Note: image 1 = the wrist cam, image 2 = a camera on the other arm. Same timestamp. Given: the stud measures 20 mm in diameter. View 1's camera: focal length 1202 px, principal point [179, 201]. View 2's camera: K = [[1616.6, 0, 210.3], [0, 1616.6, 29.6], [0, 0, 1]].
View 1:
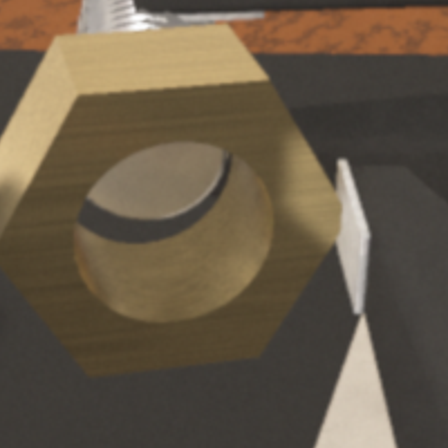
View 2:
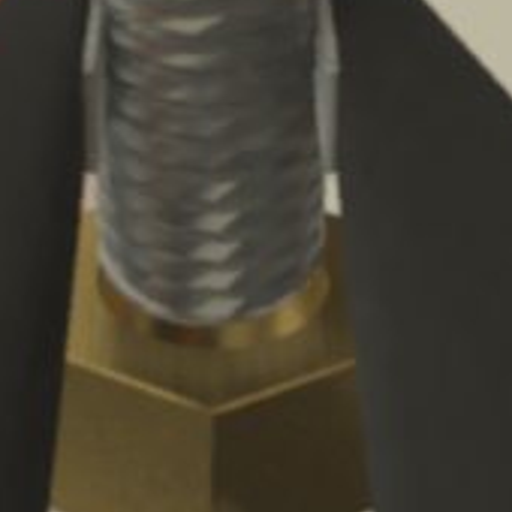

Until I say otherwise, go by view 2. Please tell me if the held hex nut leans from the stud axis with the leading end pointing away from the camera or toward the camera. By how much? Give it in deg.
11° away
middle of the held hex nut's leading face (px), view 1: [144, 164]
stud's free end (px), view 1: [144, 149]
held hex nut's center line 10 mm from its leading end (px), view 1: [161, 204]
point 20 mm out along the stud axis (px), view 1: [142, 235]
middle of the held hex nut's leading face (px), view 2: [211, 279]
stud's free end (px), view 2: [211, 249]
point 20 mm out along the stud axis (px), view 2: [211, 403]
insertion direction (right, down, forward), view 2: [0.00, -0.81, -0.59]
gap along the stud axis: 3.7 mm
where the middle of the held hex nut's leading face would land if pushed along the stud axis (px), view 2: [211, 249]
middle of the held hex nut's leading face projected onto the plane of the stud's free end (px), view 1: [144, 150]
